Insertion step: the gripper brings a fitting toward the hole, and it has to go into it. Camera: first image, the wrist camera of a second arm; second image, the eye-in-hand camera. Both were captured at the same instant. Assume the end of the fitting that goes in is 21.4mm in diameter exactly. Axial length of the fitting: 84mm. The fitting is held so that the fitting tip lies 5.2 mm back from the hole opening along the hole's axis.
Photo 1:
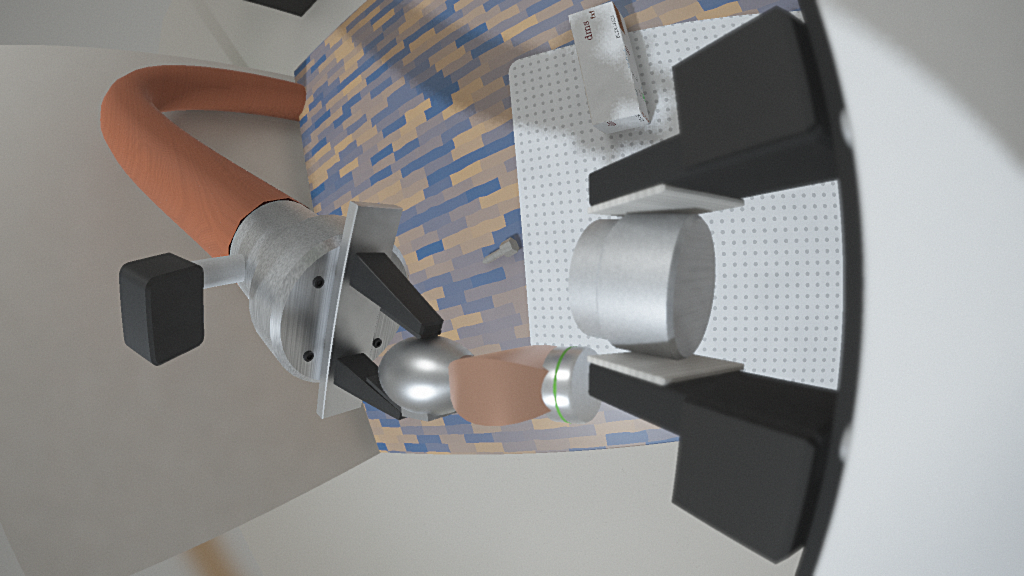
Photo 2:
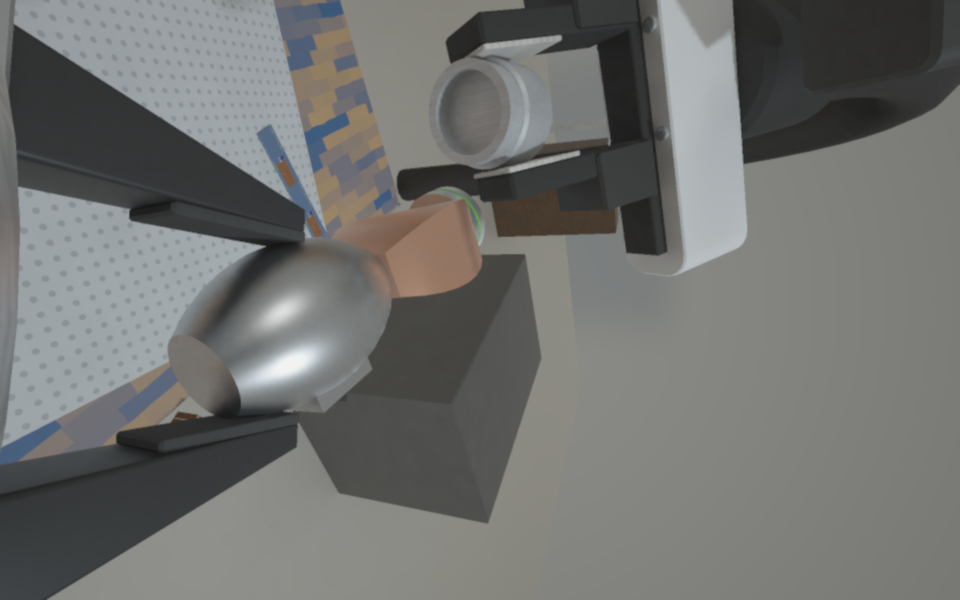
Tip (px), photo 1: [588, 385]
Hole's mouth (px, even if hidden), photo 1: [602, 278]
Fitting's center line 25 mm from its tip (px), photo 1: [514, 381]
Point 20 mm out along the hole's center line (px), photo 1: [537, 271]
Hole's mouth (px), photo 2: [467, 113]
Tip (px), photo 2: [453, 221]
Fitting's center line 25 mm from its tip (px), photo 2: [408, 250]
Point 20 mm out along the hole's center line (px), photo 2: [421, 108]
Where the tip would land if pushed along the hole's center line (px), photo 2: [463, 219]
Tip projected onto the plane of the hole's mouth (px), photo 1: [605, 389]

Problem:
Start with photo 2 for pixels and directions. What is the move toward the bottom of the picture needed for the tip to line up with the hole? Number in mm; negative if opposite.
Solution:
-30

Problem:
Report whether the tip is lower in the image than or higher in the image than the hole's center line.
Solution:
Lower

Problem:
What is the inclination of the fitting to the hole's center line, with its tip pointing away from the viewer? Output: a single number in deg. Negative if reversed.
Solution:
8

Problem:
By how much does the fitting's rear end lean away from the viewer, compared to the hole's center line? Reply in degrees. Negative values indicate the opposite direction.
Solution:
-8

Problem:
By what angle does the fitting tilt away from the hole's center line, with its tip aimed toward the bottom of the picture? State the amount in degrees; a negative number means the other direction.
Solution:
-10

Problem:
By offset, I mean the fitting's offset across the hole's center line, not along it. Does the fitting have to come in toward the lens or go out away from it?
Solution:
in

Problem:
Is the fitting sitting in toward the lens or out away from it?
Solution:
out

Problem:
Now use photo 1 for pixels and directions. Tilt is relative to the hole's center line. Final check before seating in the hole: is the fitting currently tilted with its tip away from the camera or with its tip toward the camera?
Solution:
It is tilted with its tip 4° away from the camera.

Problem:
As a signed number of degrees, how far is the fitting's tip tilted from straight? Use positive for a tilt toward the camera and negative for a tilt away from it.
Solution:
-4°
